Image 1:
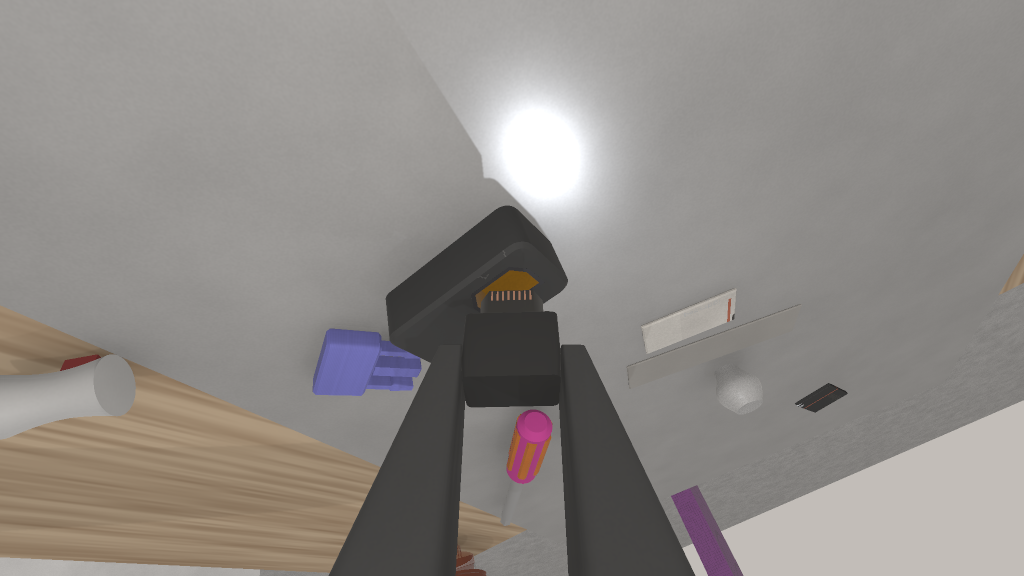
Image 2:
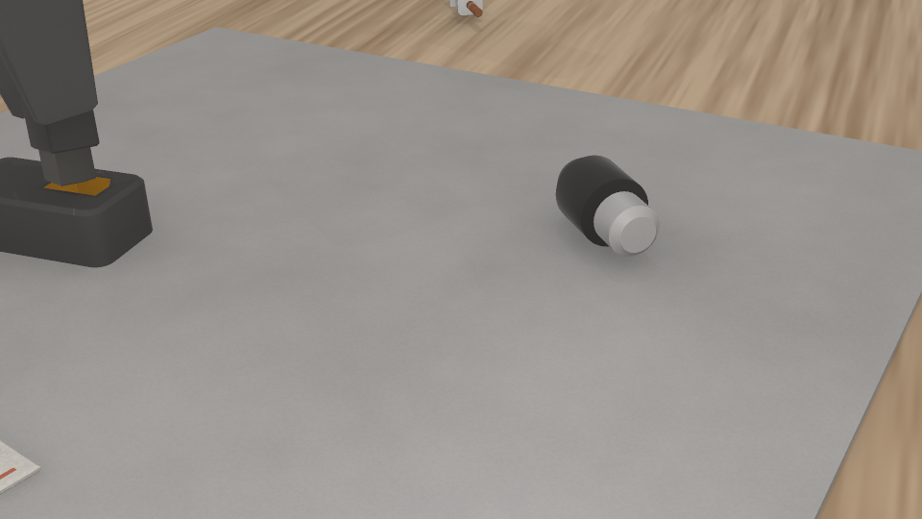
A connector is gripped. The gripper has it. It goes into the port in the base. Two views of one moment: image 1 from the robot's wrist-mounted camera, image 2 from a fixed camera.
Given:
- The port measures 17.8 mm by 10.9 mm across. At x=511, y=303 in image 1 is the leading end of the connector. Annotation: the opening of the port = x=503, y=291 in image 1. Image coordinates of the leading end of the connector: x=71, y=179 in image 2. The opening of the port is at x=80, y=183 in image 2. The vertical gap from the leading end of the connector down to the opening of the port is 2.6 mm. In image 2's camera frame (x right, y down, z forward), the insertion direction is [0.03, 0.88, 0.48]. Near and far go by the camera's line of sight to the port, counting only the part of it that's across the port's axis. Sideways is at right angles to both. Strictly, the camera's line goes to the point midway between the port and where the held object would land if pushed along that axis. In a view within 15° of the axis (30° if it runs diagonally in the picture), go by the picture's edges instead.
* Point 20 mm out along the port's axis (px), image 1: x=522, y=347
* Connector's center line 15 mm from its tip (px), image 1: x=511, y=344
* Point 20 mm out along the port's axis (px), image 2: x=67, y=118
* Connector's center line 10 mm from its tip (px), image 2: x=64, y=144
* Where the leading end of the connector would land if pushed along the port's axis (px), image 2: x=73, y=188
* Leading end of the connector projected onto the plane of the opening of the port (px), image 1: x=509, y=296
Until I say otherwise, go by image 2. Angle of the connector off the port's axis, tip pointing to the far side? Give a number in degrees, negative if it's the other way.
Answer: -15
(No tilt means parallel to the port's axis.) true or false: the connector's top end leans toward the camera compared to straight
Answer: false
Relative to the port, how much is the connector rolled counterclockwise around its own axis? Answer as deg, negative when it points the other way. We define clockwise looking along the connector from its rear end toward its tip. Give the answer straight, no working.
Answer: -35
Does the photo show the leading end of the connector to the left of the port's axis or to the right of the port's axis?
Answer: Left
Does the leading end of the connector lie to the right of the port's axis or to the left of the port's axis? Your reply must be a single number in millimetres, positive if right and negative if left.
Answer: -2.2
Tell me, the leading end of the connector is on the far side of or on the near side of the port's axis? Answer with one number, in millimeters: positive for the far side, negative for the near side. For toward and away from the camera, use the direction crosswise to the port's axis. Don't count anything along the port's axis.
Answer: -2.2
